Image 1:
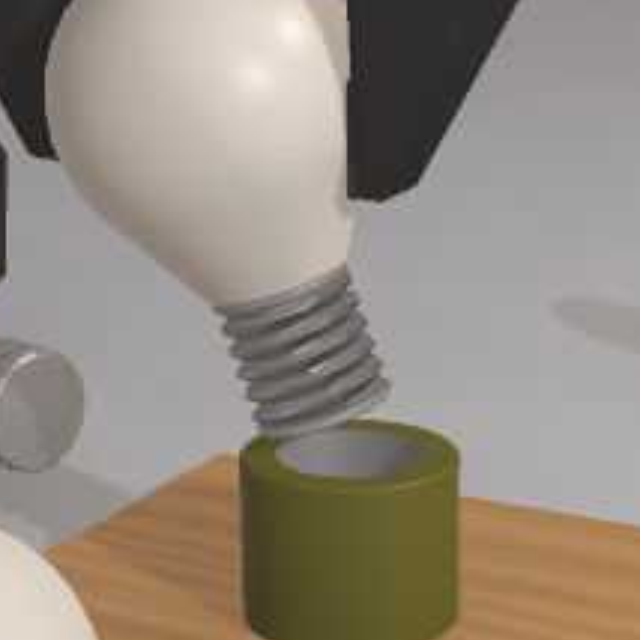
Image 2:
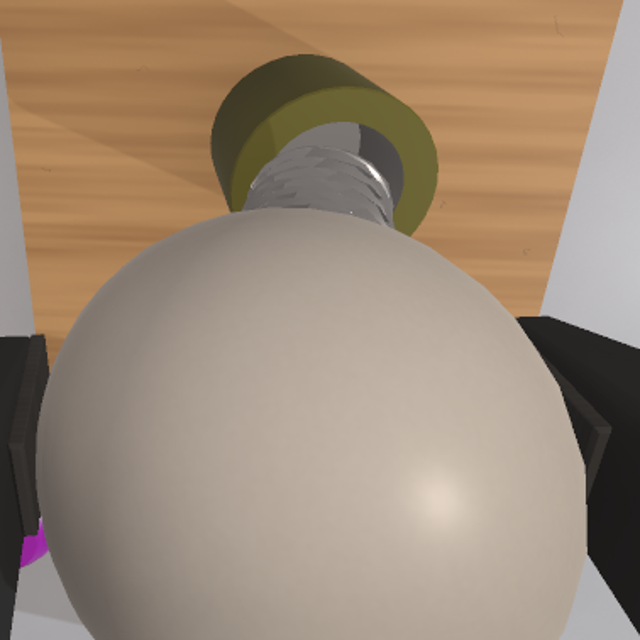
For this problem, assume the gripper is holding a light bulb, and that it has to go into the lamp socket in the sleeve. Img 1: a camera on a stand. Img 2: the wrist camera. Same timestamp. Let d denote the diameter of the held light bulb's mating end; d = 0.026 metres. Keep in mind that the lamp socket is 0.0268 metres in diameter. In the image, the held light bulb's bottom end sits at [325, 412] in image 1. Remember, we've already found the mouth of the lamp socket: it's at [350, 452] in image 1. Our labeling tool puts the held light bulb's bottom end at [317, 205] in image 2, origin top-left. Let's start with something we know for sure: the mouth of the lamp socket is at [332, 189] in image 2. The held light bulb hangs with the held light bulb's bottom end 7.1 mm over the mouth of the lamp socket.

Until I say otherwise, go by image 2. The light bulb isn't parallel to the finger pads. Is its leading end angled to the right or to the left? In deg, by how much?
right, 17.7°

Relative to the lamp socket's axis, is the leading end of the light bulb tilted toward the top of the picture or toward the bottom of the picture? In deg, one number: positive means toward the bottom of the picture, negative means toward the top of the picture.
-7.1

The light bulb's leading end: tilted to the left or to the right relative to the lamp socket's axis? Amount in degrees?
right, 17.2°

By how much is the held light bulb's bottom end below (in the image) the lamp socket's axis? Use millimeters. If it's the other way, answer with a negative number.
+1
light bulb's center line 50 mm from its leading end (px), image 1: [230, 149]
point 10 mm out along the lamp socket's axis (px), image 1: [349, 400]
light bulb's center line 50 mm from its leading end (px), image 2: [290, 397]
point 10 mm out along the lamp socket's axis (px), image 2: [348, 209]
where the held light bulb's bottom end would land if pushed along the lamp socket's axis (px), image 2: [307, 191]
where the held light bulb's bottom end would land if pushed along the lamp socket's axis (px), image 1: [326, 449]

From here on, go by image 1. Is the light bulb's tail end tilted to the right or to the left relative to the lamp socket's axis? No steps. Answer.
left
